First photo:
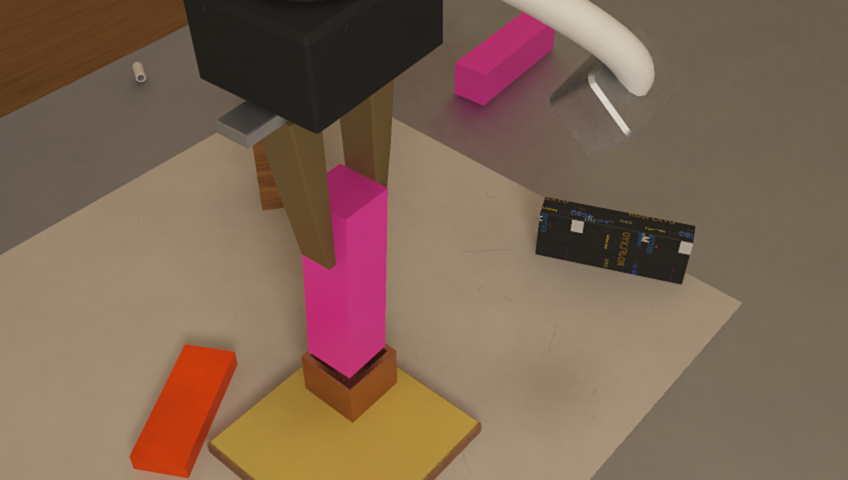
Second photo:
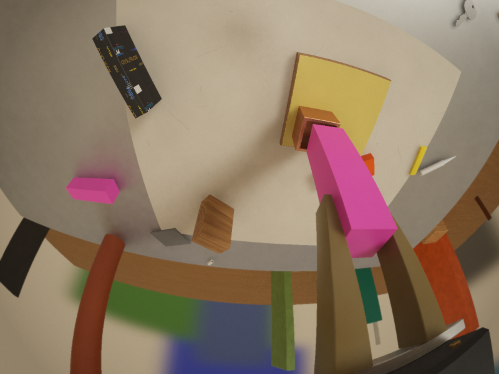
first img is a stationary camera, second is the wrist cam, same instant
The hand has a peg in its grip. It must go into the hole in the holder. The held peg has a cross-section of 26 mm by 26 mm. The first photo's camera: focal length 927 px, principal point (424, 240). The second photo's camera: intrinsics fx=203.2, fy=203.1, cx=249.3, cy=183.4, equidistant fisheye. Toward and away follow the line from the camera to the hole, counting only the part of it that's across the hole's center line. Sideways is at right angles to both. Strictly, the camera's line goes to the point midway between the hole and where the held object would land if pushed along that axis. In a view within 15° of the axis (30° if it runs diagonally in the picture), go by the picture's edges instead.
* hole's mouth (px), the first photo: (348, 352)
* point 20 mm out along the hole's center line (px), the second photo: (324, 150)
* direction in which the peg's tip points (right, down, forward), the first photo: [-0.04, 0.74, 0.67]
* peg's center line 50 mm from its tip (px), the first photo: (345, 273)
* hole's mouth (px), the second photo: (318, 137)
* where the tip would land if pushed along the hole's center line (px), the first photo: (347, 359)
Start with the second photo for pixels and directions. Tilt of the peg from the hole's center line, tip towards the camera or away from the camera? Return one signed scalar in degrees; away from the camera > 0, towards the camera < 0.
+2
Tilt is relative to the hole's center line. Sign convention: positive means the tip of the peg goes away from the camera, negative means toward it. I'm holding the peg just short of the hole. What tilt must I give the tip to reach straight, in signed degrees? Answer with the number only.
-2
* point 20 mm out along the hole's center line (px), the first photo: (346, 325)
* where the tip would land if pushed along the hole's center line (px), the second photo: (322, 135)
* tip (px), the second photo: (324, 140)
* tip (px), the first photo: (346, 348)
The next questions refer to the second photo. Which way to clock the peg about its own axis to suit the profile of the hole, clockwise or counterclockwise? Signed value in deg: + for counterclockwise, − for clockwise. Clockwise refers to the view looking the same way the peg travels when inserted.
-3
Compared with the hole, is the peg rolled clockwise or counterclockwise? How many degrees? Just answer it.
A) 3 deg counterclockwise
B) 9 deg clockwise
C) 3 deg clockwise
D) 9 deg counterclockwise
A
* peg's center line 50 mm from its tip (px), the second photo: (341, 180)
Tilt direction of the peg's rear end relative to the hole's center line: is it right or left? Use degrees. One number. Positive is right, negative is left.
-1
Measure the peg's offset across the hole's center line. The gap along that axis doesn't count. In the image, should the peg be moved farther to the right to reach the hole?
No
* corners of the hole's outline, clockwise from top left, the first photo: (310, 355), (348, 324), (386, 350), (349, 382)
